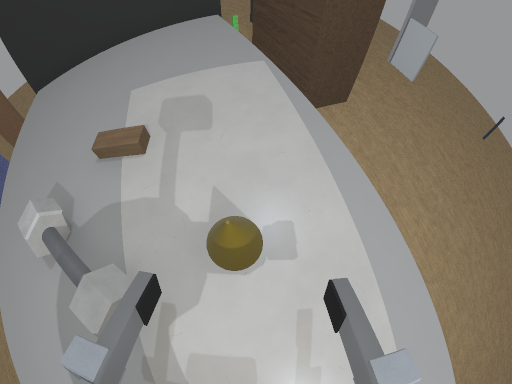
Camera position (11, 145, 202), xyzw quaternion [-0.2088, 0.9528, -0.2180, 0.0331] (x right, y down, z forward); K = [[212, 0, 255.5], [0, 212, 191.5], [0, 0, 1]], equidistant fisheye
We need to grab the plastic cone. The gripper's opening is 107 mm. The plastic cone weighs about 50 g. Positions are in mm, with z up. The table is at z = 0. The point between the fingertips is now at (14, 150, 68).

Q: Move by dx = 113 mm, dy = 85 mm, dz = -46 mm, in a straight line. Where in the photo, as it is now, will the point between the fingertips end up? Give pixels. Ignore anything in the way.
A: (100, 303)

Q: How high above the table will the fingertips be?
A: 22 mm

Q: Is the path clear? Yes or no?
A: No
